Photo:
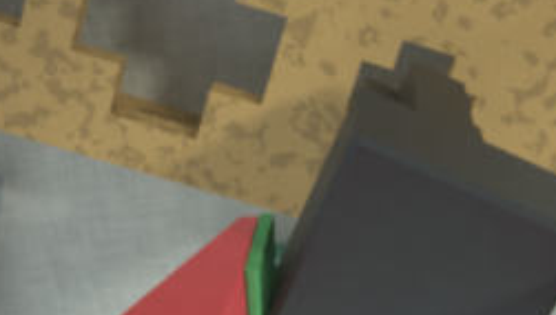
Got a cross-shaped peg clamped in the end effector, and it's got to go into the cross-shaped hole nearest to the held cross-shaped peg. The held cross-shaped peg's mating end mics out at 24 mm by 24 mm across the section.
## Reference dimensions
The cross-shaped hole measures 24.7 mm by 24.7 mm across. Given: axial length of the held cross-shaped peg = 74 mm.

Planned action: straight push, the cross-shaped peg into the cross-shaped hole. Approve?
Not yet. Twist the cross-shaped peg 7° counterclockwise, as seen from its back end. Then slide it straight in.
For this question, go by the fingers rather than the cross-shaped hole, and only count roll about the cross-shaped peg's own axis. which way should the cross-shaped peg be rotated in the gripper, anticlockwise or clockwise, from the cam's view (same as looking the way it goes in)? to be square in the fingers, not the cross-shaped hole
anticlockwise
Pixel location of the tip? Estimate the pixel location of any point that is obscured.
[411, 125]
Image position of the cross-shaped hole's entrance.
[410, 103]
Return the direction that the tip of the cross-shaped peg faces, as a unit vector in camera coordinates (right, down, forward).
[0.00, -0.42, 0.91]
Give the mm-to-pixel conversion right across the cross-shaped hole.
4.9
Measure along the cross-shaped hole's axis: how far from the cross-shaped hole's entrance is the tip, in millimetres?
15.2 mm
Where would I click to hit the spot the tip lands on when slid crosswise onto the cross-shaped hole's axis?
[411, 125]
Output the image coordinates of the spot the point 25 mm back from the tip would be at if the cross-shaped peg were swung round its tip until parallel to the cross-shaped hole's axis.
[414, 169]
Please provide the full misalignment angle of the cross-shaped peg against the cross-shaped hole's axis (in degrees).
0
